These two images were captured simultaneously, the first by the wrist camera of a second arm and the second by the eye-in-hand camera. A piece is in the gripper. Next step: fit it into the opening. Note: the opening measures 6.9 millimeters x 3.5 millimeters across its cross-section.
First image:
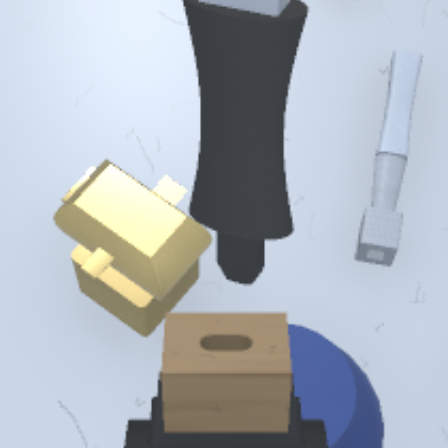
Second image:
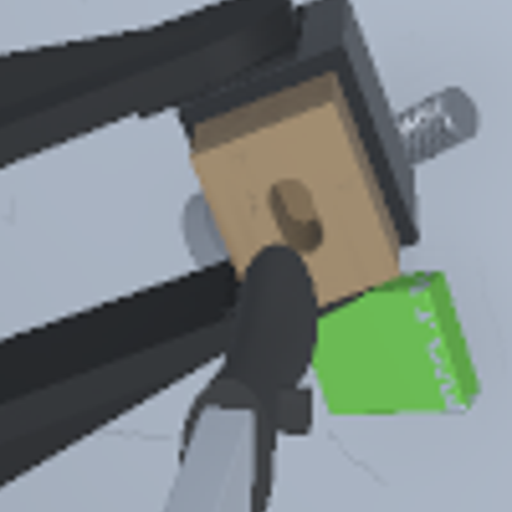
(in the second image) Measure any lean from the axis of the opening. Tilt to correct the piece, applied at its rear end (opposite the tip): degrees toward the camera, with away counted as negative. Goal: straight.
3°
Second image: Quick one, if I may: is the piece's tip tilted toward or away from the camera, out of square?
Toward
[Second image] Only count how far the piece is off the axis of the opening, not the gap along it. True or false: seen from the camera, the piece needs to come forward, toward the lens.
True
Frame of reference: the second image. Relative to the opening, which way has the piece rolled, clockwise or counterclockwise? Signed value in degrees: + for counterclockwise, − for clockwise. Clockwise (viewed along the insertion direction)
-23
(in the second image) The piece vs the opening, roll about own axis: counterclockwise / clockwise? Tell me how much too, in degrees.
23° clockwise
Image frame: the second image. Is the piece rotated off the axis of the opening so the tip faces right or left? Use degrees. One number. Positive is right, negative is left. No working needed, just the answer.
6
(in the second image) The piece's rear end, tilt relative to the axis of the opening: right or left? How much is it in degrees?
6° left
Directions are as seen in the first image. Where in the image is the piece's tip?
[239, 278]
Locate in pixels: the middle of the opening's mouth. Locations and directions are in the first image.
[226, 342]
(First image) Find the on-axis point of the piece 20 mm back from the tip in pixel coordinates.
[241, 135]
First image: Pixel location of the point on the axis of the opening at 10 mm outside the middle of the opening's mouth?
[226, 278]
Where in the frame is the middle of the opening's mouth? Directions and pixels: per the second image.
[295, 217]
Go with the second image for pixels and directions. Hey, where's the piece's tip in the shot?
[291, 278]
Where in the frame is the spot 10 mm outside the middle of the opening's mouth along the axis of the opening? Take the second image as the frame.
[293, 255]
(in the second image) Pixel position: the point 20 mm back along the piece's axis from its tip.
[257, 377]
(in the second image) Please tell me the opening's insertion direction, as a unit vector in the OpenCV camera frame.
[0.09, -0.47, 0.88]
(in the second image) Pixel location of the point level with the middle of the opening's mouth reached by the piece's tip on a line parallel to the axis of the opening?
[294, 237]
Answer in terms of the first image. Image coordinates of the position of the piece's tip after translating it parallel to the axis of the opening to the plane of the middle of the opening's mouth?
[238, 345]
